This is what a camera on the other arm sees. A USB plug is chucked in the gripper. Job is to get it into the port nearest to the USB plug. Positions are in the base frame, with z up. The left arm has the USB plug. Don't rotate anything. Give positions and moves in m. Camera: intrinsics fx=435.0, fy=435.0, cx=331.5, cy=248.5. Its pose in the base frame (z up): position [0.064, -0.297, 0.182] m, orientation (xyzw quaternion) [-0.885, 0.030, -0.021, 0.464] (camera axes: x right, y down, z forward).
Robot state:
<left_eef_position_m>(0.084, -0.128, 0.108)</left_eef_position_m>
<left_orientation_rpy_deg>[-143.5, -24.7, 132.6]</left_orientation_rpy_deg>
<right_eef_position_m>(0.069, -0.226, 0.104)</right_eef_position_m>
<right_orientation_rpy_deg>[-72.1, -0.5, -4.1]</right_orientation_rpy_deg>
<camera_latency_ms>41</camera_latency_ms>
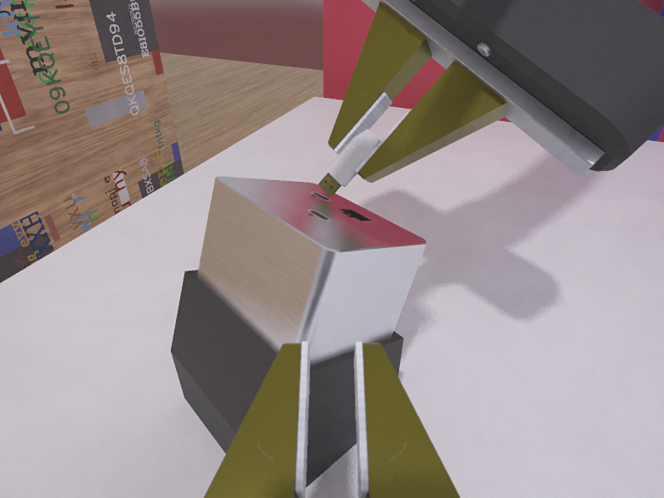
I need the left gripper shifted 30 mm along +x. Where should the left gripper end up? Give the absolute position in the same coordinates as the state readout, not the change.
(0.114, -0.128, 0.108)

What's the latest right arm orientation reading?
[-72.1, -0.5, -4.1]
